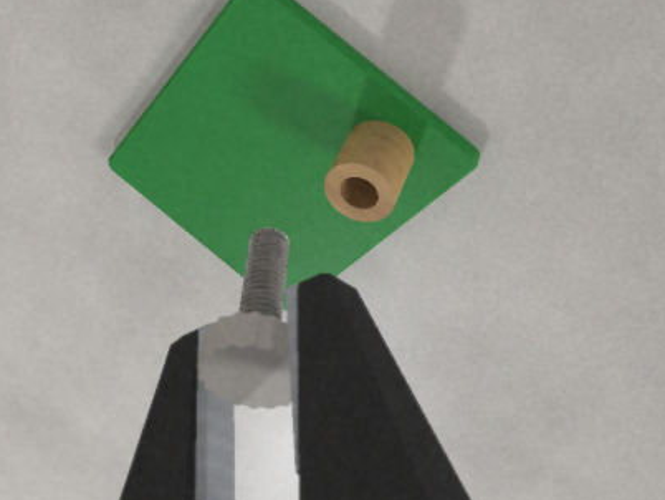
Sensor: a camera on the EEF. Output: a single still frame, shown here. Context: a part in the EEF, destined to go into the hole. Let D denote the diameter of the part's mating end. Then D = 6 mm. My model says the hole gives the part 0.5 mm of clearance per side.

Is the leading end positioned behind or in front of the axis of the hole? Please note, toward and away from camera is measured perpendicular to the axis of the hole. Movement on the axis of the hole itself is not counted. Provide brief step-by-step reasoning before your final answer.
Leading end at [269, 240], hole at [359, 193]
Gap along the axis ≈ 28.7 mm
Pushed straight in, it lands at [330, 134]
Its miss has a component of 38.7 px toward the viewer
Scale that way ≈ 4.4 px/mm
Offset = 38.7 / 4.4 = 8.8 mm
=> In front
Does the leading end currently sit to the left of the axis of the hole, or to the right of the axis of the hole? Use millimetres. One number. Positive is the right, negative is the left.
-9.0
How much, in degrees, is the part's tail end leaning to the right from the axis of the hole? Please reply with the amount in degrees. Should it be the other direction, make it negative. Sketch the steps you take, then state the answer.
Leading end at [269, 240]
20 mm back along its center line: [255, 355]
If it were straight, that would be at [214, 335]
The difference has a component of 44.7 px to the right
At about 7.71 px/mm, that's 44.7 / 7.71 = 5.8 mm
Its tail end leans asin(5.8 / 20) = 17° that way, so its leading end points to the left
=> 17
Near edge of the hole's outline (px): [366, 180]
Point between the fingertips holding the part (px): [258, 311]
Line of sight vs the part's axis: 49°
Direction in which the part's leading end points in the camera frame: [0.17, -0.64, 0.75]
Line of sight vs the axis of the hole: 41°
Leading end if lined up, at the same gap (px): [304, 304]
